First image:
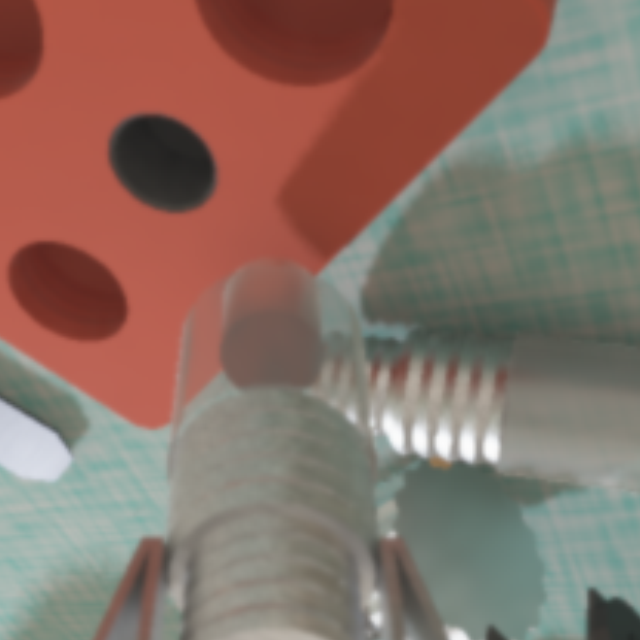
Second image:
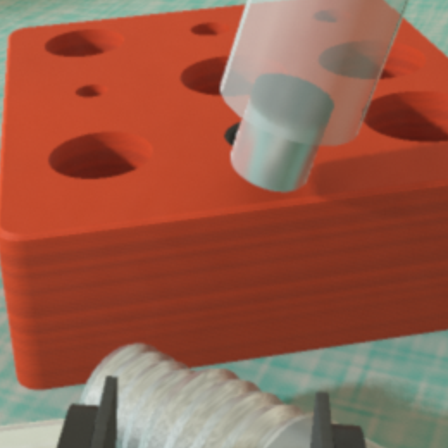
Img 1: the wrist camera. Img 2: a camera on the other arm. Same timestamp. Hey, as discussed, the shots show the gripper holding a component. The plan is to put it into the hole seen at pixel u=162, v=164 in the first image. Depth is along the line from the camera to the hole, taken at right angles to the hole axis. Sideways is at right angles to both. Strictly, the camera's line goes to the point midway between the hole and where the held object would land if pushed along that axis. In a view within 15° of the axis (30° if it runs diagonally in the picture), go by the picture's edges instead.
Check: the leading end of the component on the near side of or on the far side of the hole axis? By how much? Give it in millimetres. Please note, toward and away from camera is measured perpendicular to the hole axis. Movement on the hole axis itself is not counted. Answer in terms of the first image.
10 mm to the far side

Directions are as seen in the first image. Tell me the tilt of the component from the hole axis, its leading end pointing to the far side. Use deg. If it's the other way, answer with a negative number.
16

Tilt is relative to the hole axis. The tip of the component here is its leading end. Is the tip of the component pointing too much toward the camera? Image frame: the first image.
No

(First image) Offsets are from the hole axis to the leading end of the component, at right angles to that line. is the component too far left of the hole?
no

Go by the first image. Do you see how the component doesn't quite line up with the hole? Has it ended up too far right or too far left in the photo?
It's ended up too far right.

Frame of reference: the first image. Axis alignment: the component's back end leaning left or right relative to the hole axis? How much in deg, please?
10° right
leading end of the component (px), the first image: [272, 298]
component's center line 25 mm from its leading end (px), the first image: [272, 378]
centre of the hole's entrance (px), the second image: [264, 134]
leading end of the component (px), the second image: [267, 169]
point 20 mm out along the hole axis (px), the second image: [261, 56]
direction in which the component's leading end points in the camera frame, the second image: [-0.26, 0.88, 0.39]
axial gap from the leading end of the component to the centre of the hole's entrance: 6 mm
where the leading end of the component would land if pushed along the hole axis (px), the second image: [268, 192]
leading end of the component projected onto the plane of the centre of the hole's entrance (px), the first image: [280, 278]

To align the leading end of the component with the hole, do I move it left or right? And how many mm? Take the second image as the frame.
0 mm

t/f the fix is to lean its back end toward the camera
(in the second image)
false

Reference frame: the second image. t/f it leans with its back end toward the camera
true
